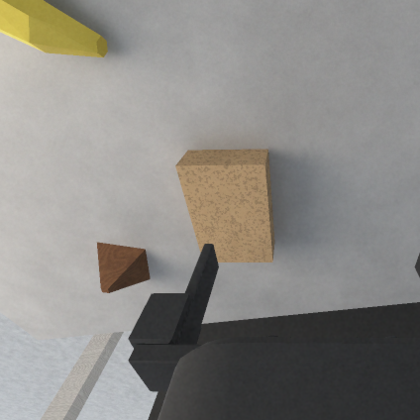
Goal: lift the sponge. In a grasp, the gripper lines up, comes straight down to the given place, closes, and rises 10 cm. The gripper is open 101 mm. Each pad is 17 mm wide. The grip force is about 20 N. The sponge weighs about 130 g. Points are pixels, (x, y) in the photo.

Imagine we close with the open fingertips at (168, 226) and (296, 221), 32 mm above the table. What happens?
The fingers miss it, and close on air.
